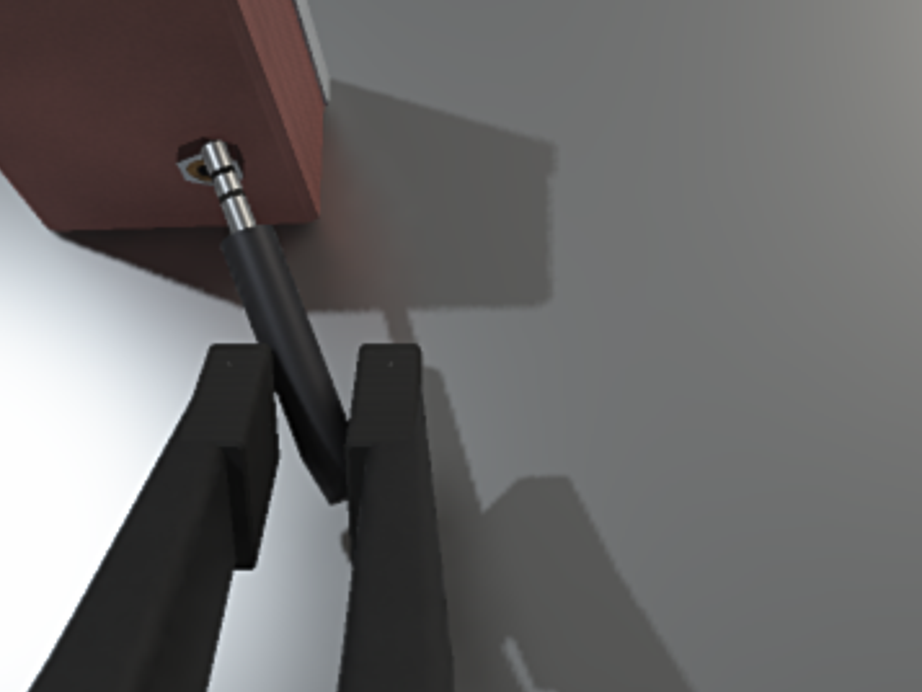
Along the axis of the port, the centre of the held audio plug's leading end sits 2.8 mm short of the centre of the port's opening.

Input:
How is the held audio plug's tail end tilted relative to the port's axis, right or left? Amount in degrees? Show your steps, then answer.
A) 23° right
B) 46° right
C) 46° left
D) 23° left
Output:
Tip at (211, 144)
50 mm back along its center line: (341, 484)
If it were straight, that would be at (187, 498)
The difference has a component of 155.2 px right
At about 7.87 px/mm, that's 155.2 / 7.87 = 19.7 mm
Its tail end leans asin(19.7 / 50) = 23° that way, so its tip points left
=> A
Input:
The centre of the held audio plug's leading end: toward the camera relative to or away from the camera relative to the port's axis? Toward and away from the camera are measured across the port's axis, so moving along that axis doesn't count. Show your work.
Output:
Tip at (211, 144), port at (210, 171)
Gap along the axis ≈ 2.8 mm
Pushed straight in, it lands at (212, 126)
Its miss has a component of 44.8 px toward the camera
Scale that way ≈ 3.51 px/mm
Offset = 44.8 / 3.51 = 12.8 mm
=> toward
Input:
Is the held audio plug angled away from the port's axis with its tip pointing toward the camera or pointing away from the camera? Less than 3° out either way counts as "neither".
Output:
toward
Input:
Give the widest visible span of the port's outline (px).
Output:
28 px
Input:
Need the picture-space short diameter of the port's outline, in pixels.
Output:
13 px
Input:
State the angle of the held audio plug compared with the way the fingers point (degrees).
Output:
55°
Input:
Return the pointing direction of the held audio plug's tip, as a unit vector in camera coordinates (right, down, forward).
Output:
[-0.37, -0.92, 0.13]
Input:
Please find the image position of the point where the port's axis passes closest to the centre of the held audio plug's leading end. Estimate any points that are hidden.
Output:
(209, 188)
